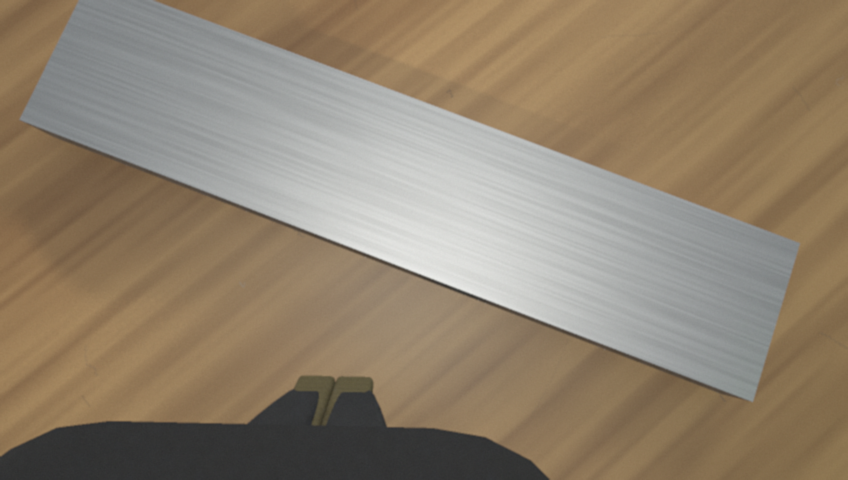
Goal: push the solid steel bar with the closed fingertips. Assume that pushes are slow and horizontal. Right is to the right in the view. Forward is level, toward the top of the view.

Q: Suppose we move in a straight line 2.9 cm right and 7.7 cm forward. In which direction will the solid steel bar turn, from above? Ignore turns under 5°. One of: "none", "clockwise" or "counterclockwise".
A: counterclockwise
